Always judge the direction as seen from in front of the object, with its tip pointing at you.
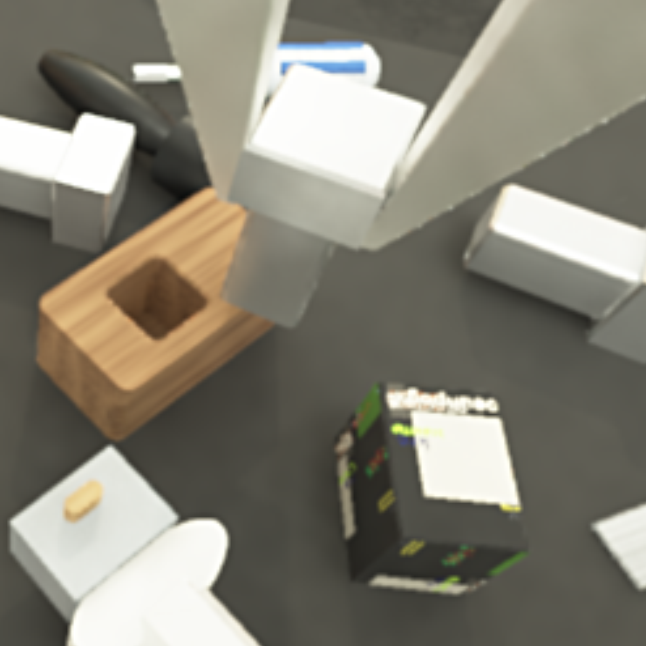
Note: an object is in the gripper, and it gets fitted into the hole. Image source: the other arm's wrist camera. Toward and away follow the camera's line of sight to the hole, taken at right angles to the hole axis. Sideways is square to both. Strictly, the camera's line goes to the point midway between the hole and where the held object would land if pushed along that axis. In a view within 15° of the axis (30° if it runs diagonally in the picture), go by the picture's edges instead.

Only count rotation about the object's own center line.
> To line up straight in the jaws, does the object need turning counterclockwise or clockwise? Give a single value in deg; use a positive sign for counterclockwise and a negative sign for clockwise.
-4
